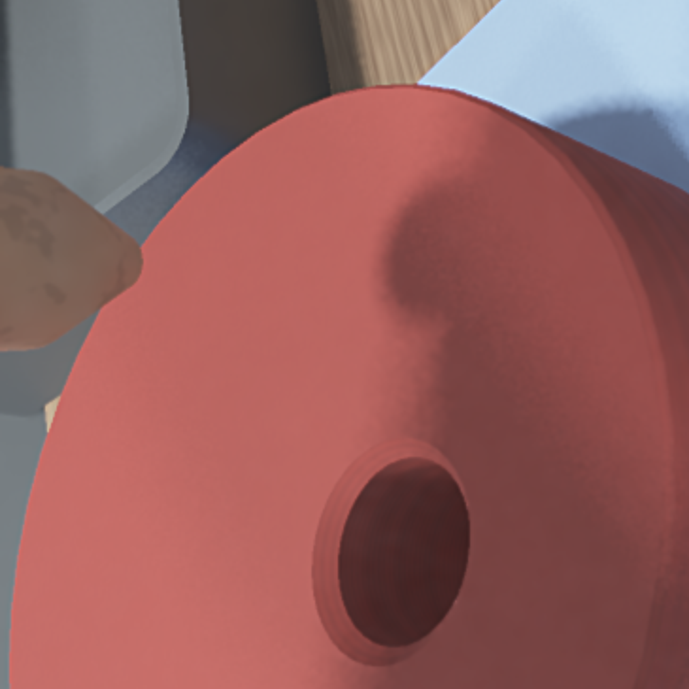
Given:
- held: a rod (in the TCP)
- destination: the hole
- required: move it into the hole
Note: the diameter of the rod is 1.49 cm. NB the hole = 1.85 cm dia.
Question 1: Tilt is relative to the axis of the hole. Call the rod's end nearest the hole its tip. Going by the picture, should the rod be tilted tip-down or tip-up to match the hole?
tip-down
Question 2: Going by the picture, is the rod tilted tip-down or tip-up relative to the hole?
tip-up
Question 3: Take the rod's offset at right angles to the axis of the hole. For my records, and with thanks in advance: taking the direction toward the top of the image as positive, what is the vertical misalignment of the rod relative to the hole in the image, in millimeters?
+22 mm
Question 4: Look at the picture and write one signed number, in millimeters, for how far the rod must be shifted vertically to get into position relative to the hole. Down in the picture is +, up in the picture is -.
+22 mm
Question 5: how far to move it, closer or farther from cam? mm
closer, 13 mm
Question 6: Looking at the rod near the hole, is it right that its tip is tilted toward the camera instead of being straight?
No
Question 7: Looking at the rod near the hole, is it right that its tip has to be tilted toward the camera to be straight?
Yes
